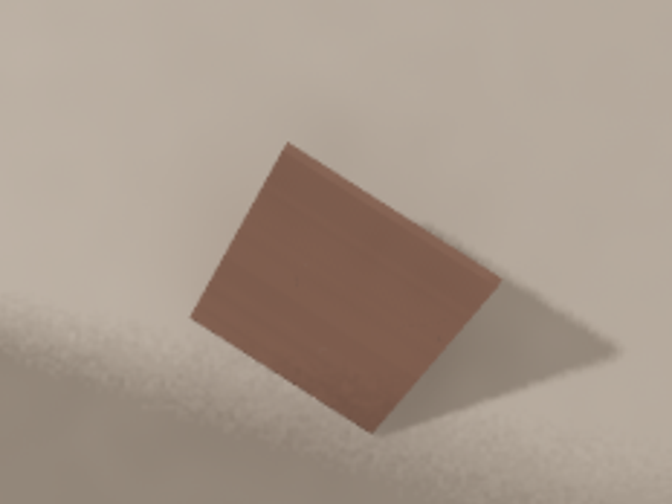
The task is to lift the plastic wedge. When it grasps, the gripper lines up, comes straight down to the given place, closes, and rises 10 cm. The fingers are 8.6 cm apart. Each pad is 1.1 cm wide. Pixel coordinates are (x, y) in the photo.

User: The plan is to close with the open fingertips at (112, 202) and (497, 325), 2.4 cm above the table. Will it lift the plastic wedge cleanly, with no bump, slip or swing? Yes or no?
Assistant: Yes
